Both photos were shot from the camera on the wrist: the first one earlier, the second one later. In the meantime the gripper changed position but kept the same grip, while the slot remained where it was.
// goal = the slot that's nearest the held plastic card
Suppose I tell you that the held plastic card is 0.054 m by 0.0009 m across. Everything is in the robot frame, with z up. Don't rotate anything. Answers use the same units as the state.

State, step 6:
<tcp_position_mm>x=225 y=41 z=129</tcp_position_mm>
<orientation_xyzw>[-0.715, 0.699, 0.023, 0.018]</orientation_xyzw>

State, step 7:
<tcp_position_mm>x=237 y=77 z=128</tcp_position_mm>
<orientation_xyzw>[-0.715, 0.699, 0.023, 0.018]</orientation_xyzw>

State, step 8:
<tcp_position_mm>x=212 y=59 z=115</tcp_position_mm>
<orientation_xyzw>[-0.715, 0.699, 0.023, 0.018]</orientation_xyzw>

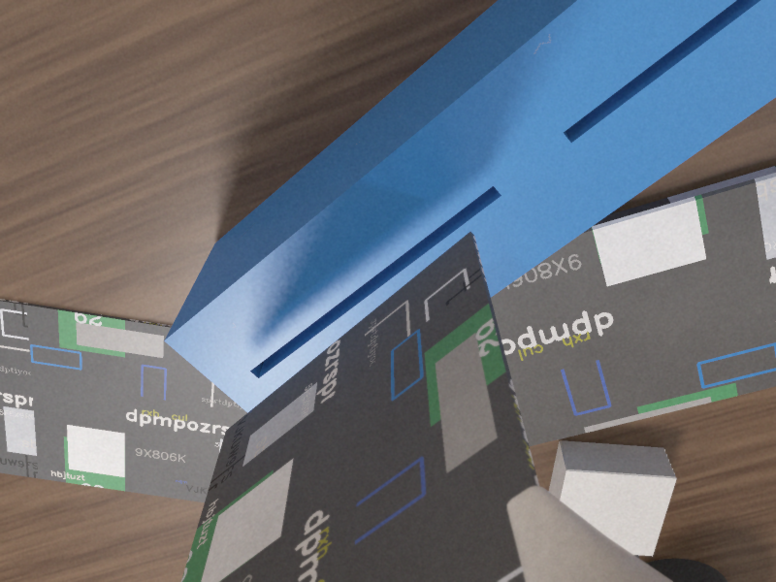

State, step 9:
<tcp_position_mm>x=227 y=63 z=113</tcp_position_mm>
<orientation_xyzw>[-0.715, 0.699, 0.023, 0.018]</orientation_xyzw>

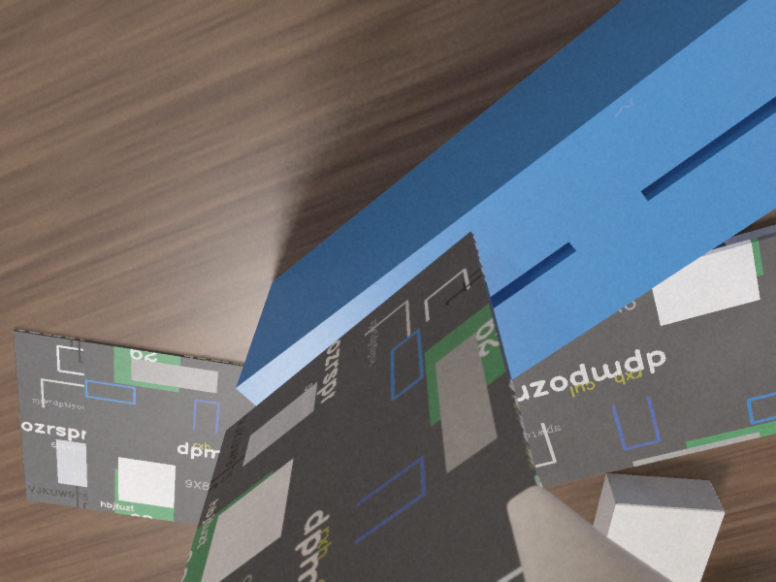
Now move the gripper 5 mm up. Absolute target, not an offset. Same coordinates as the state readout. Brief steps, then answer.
Now at x=227 y=63 z=113
Move by x=0 y=0 z=5
x: 227 + 0 = 227
y: 63 + 0 = 63
z: 113 + 5 = 118
So: x=227 y=63 z=118
